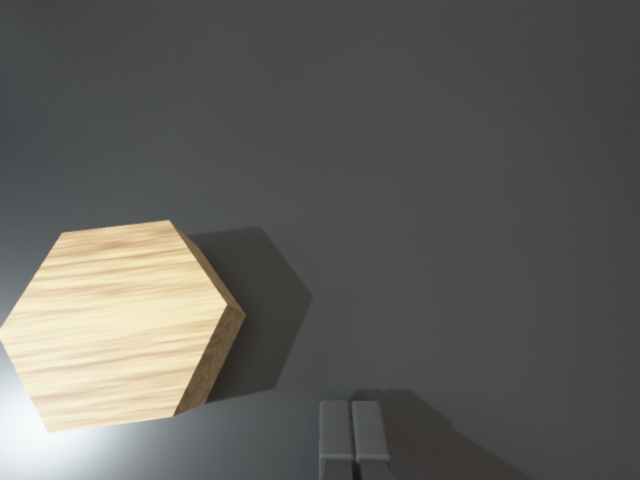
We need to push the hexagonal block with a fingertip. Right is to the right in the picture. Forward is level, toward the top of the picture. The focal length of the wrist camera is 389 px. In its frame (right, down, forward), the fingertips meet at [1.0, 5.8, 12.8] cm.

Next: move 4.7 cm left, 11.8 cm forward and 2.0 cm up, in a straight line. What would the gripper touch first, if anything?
Nothing

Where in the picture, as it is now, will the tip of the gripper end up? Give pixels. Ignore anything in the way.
[219, 75]

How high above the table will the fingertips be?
3.1 cm
